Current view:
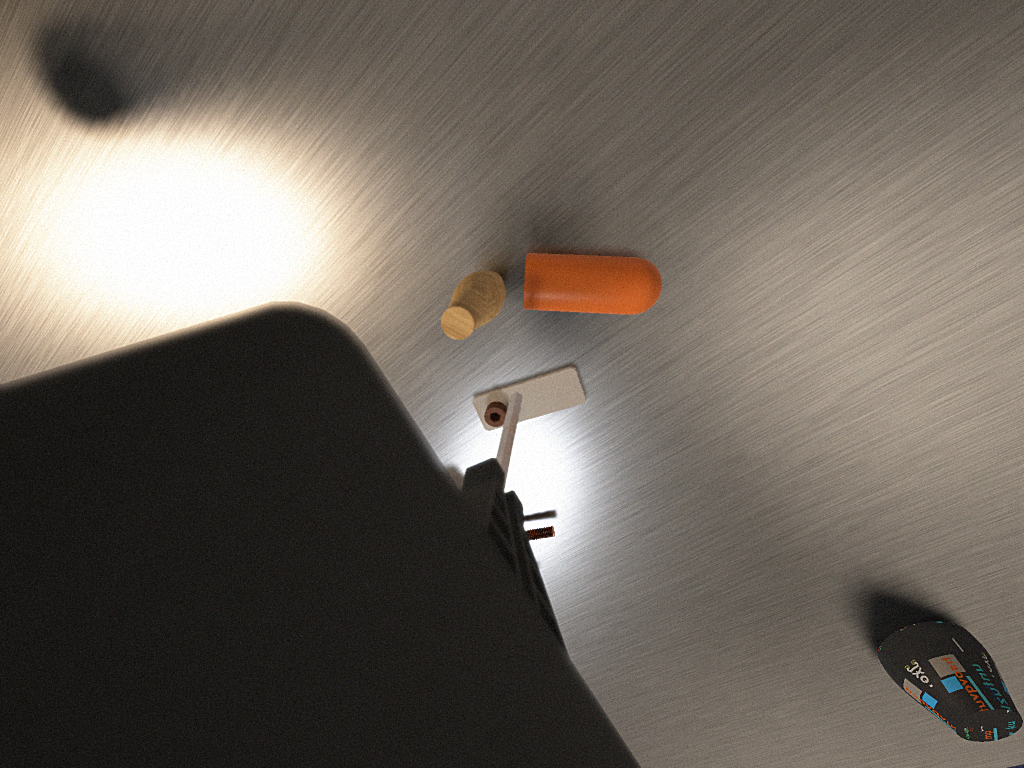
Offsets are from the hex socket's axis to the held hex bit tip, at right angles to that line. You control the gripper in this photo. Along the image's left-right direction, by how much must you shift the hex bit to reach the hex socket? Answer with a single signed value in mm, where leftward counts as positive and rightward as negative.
+8.5 mm
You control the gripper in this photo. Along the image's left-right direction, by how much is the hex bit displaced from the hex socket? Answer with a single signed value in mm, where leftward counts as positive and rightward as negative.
-8.5 mm
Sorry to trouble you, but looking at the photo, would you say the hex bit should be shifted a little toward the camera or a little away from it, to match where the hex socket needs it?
away
